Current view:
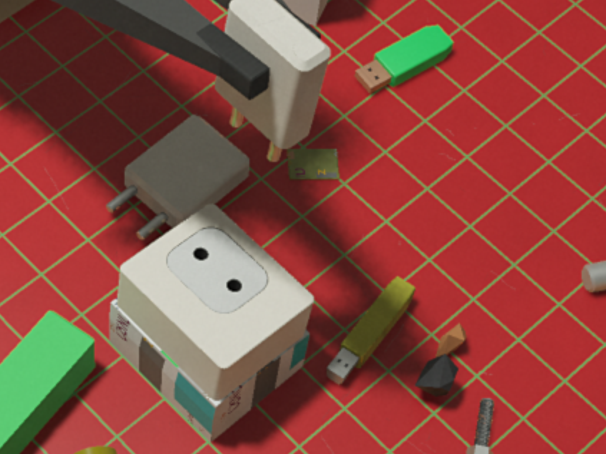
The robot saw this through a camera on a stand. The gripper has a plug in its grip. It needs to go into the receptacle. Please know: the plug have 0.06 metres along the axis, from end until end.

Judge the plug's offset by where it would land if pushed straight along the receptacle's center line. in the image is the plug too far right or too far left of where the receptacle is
too far right
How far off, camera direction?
3.8 mm too far from the camera.
